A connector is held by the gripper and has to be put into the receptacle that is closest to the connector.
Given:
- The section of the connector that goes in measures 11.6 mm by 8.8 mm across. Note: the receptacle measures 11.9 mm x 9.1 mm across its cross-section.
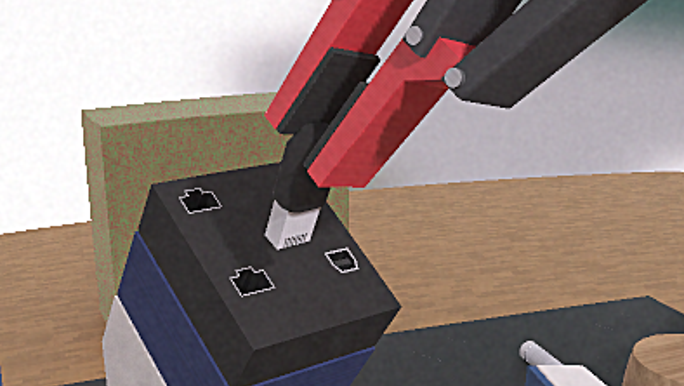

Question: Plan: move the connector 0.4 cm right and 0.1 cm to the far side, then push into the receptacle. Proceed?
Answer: No. That move goes the wrong way. Swing the connector's tail end 7 degrees right and 3 degrees to the near side, pivoting on its leading end. Move the connector 0.4 cm left and 0.1 cm to the far side. Then slide it straight in.

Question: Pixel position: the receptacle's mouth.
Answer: (252, 282)

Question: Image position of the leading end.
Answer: (287, 238)

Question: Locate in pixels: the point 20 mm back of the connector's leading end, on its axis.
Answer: (303, 185)

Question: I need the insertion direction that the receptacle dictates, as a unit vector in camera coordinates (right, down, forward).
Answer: [-0.30, 0.52, 0.80]

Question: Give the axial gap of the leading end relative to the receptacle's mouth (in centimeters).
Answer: 2.4

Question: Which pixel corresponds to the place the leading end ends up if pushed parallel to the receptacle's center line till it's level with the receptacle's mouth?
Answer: (262, 289)

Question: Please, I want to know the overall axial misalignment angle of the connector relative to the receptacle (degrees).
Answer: 8
